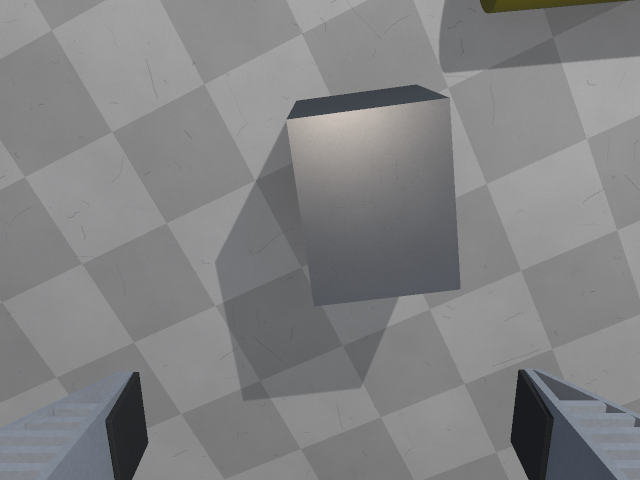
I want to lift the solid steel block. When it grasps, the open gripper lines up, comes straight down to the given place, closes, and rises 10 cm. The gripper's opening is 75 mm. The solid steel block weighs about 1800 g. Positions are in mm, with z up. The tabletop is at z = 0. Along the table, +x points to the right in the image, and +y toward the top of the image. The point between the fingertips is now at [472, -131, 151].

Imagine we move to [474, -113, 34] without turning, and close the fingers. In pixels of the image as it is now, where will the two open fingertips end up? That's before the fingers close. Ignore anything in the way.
[234, 187] and [428, 185]

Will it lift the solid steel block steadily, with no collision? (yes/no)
no

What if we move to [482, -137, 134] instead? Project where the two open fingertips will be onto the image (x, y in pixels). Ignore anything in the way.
[207, 386] and [529, 384]

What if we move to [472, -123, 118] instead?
[180, 304] and [475, 301]
